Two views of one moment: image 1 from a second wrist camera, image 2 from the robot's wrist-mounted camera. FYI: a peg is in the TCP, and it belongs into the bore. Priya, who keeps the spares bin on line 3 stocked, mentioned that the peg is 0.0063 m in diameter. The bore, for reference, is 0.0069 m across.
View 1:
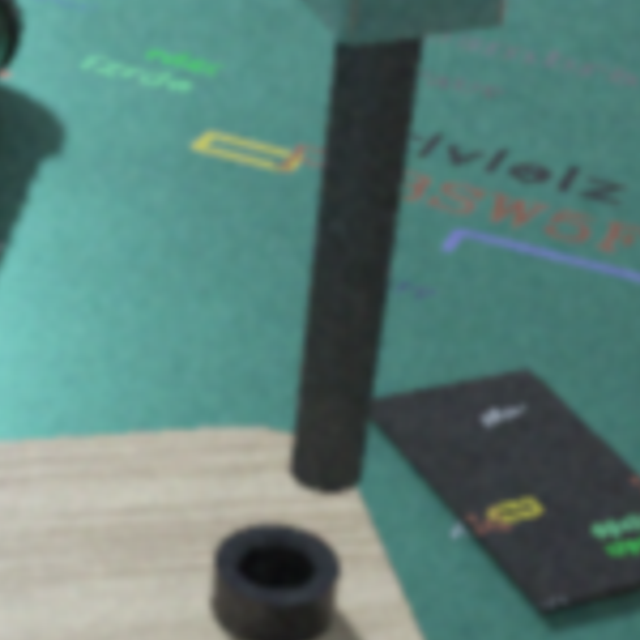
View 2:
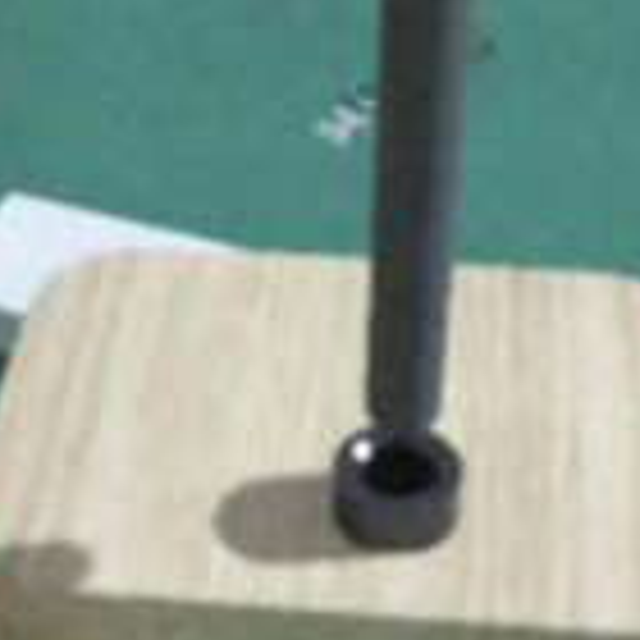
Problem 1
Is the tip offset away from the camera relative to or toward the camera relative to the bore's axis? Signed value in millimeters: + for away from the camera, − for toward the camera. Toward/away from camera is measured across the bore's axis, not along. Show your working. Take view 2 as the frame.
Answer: View 2: tip at (402, 408), bore at (397, 465)
View 1: tip at (325, 472), bore at (277, 562)
Let g be the gap along the axis, d the offset away from view 2's camera, and s the offset to the right in view 2
s ≈ 0.1 mm
In view 2 it looks 4.5 mm out along the axis: 0.75 g + 0.67 d = 4.5
In view 1 it looks 3.3 mm across the axis (right is positive): -0.95 d - 0.3 s = 3.3
Solving: g = 9.1 mm, d = -3.5 mm
=> -3.5
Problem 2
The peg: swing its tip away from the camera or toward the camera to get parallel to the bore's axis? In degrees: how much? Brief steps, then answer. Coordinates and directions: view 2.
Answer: If it were straight, the peg would be seen about 50° from end-on
It's seen about 50° from end-on
Its upper end leans 50 - 50 = 0°
=> 0°
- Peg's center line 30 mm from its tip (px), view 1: (367, 137)
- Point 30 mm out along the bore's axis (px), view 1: (309, 253)
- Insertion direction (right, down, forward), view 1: [-0.07, 0.78, 0.62]
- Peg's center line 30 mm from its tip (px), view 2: (423, 65)
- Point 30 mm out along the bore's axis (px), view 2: (416, 155)
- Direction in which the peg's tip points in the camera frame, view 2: [-0.01, 0.73, 0.68]
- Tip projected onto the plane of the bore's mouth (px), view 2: (397, 493)
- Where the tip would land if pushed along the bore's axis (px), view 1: (315, 557)
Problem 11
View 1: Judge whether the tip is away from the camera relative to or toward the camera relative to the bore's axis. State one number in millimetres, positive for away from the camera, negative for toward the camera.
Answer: 1.2
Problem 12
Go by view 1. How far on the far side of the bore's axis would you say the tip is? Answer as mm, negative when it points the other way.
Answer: 1.2
